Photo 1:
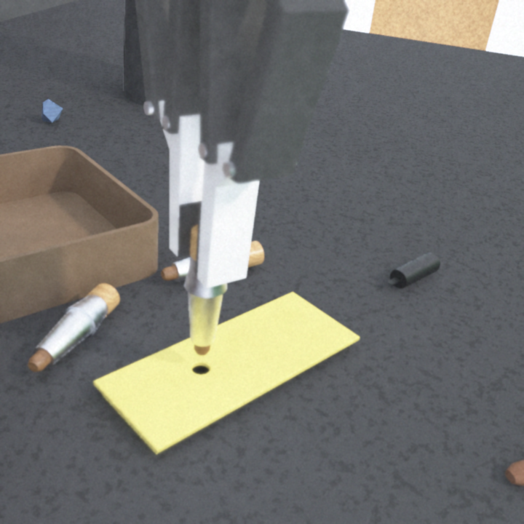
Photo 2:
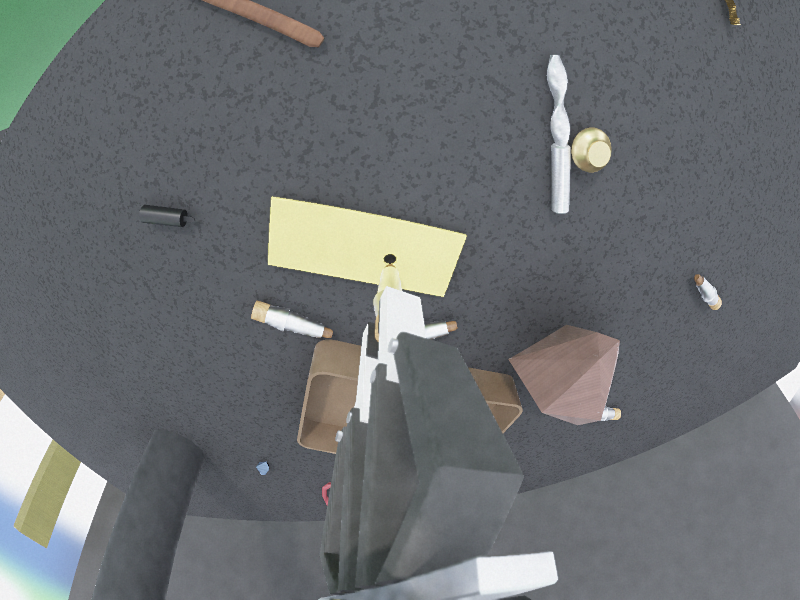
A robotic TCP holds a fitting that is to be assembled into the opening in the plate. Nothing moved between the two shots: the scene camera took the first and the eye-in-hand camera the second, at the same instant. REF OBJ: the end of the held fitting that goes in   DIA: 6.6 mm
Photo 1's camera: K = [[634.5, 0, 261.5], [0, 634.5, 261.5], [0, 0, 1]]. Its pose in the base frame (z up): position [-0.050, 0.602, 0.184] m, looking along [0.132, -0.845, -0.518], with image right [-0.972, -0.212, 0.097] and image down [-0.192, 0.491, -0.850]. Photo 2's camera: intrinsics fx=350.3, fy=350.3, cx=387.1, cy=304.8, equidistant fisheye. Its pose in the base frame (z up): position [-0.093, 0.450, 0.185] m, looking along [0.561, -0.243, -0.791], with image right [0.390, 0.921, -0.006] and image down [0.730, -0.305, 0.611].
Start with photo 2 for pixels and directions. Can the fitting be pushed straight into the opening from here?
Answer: Yes. It's lined up and straight, so slide it straight in.
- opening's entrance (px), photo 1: (200, 367)
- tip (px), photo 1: (201, 351)
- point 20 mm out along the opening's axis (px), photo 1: (203, 328)
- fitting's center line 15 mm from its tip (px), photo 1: (203, 321)
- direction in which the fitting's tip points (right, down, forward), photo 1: [-0.10, 0.85, 0.52]
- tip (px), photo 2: (390, 267)
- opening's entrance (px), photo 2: (390, 259)
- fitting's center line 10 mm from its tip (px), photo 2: (390, 277)
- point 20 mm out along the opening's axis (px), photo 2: (390, 279)
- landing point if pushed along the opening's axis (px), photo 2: (390, 259)
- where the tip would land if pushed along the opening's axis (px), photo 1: (200, 367)
